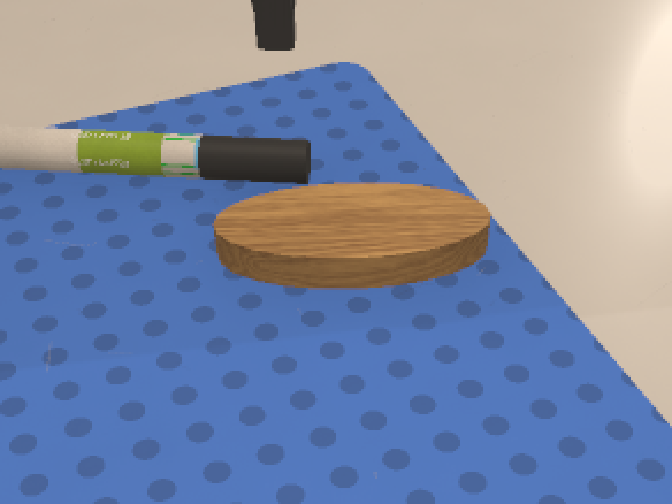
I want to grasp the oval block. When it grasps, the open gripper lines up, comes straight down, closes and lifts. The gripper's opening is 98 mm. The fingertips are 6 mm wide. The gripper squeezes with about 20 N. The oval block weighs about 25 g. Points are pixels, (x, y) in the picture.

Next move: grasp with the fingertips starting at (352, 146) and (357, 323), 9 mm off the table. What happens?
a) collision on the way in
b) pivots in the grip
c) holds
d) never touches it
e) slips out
c
